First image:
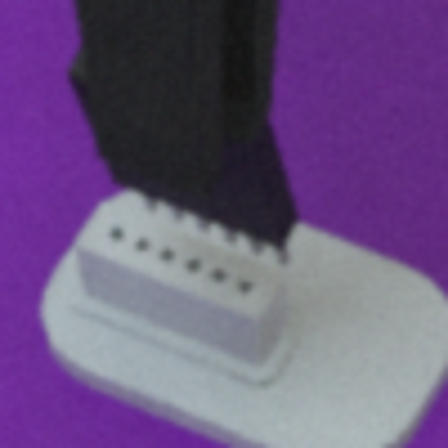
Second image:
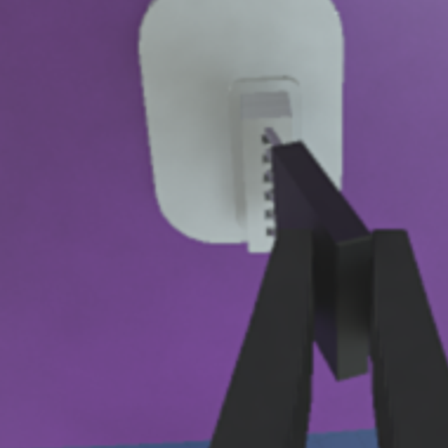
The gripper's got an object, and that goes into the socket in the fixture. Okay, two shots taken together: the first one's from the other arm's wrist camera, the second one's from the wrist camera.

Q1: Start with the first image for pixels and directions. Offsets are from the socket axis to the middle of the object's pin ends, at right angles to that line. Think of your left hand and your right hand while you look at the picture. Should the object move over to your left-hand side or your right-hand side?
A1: It should move over to the left-hand side.

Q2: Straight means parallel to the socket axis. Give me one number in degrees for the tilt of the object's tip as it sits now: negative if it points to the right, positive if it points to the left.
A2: -8°

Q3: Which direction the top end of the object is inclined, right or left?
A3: It is inclined to the left.

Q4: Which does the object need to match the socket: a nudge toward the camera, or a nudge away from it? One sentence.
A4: It needs a nudge away from the camera.

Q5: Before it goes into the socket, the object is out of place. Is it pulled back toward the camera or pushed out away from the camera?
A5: Pulled back

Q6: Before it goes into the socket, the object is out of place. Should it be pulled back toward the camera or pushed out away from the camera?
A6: Pushed out

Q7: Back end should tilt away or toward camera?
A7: away

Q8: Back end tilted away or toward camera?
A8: toward
